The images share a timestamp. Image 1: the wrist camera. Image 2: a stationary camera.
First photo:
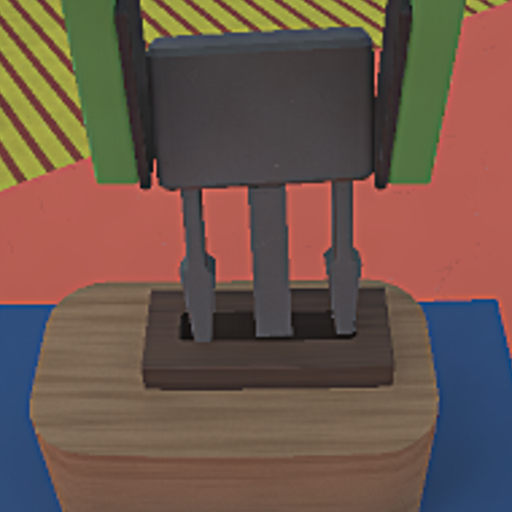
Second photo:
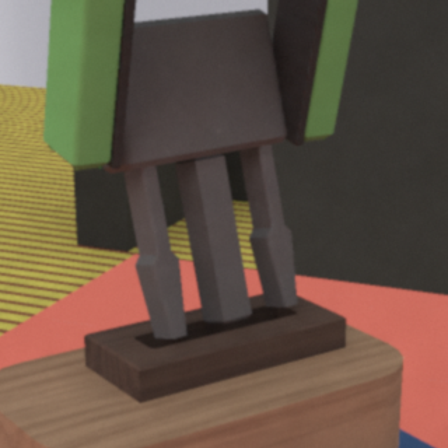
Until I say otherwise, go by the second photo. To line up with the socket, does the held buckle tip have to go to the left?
Yes
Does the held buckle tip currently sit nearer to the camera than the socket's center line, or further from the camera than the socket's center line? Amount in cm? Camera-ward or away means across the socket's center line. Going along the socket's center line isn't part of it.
Nearer, 0.08 cm
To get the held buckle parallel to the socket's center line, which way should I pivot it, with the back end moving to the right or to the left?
Right
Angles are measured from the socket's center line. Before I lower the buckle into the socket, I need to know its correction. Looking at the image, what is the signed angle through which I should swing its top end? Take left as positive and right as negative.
-10°
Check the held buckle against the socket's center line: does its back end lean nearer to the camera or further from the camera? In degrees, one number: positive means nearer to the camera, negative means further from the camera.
-12
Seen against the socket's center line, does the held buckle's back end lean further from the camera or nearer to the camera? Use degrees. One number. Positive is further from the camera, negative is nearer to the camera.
12
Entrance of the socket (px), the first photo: (267, 325)
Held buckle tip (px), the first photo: (273, 328)
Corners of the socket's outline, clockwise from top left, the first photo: (180, 312), (354, 309), (357, 339), (178, 341)
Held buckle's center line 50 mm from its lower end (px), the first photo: (259, 41)
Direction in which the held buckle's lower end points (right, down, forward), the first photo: [0.05, 0.93, 0.36]
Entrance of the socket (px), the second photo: (217, 324)
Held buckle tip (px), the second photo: (228, 320)
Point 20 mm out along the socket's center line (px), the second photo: (217, 212)
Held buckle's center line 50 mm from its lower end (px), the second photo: (175, 24)
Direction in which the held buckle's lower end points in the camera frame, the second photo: [0.17, 0.97, 0.18]
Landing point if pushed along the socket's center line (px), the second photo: (228, 326)
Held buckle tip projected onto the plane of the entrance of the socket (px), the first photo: (273, 333)
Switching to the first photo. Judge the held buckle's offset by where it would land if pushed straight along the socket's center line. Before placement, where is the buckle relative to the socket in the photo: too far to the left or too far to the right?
It's too far to the right.
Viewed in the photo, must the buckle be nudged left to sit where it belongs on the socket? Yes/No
Yes
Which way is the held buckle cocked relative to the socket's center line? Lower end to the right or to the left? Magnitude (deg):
Right, 1°
